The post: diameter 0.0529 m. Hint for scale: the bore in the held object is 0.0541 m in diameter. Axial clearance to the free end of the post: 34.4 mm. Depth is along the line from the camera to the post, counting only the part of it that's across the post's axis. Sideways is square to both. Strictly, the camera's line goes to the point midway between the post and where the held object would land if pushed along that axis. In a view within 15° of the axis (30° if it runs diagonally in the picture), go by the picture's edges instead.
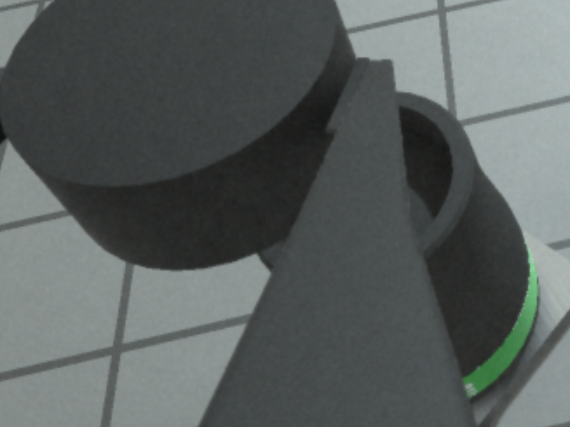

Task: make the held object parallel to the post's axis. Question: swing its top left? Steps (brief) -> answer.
Lower end at (225, 137)
20 mm back along its center line: (189, 74)
If it were straight, that would be at (181, 77)
The difference has a component of 8.3 px right
At about 5.91 px/mm, that's 8.3 / 5.91 = 1.4 mm
Its top leans asin(1.4 / 20) = 4° that way, so its lower end points left
Answer: Yes

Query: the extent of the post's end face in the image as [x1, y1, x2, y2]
[249, 92, 468, 286]

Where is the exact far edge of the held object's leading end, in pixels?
(173, 51)

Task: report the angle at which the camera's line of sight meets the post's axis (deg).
37 deg

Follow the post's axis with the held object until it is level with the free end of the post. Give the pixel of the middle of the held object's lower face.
(287, 221)

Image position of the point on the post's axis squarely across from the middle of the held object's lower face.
(308, 94)
